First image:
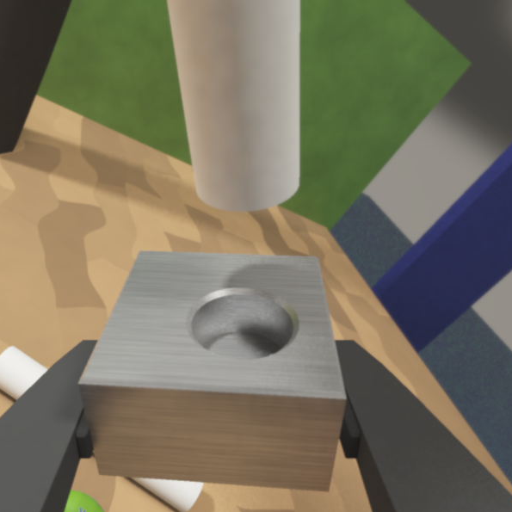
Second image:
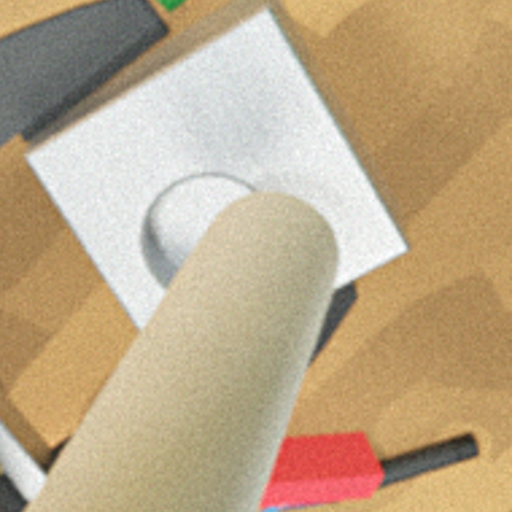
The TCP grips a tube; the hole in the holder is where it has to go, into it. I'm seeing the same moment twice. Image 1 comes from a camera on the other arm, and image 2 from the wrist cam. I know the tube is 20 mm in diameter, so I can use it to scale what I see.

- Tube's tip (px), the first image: [247, 183]
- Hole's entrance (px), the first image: [242, 319]
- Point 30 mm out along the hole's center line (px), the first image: [245, 179]
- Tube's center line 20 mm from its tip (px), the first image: [239, 79]
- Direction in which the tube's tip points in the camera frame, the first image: [0.10, 0.79, 0.61]
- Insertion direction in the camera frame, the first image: [0.01, 0.86, 0.51]
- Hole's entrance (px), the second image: [208, 240]
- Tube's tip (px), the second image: [269, 257]
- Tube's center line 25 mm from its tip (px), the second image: [240, 318]
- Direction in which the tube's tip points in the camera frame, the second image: [0.32, -0.39, 0.86]
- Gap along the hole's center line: 0.0248 m
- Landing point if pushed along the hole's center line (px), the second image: [269, 206]
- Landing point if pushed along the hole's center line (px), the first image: [244, 288]

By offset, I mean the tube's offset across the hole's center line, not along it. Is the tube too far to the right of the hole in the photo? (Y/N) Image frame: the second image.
Y

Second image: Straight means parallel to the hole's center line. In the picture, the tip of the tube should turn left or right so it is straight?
left

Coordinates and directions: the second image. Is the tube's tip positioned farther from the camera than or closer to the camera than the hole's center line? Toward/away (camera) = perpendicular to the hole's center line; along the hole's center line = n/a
Closer

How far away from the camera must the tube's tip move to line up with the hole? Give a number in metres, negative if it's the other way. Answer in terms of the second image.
0.0059
